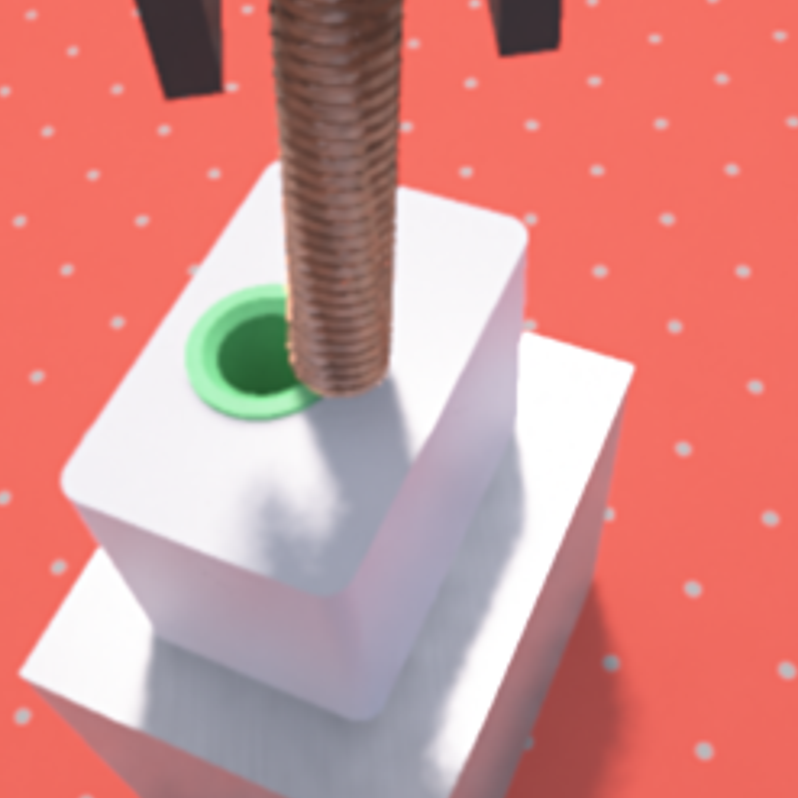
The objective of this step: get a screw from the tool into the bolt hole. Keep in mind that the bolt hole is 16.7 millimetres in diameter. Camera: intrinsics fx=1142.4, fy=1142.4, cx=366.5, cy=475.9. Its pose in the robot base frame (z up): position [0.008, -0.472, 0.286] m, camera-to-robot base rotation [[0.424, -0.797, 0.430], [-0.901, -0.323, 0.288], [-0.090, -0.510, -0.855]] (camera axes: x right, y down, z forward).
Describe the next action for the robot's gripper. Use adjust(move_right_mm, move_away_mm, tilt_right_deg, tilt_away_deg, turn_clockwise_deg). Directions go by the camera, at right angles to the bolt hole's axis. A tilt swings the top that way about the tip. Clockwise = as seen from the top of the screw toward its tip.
adjust(-11.3, 7.0, -7, -3, 0)
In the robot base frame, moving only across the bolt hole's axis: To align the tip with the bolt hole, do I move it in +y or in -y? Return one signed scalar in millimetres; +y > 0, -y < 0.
13.3
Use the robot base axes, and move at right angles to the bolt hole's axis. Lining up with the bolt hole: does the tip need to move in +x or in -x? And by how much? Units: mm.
-x, 1.2 mm
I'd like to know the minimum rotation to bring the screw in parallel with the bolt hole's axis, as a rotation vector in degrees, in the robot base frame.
[-3, -7, 0]
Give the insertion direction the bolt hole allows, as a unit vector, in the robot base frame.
[0.00, 0.00, -1.00]
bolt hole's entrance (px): [265, 346]
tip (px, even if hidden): [341, 361]
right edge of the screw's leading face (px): [386, 354]
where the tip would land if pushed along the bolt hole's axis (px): [342, 365]
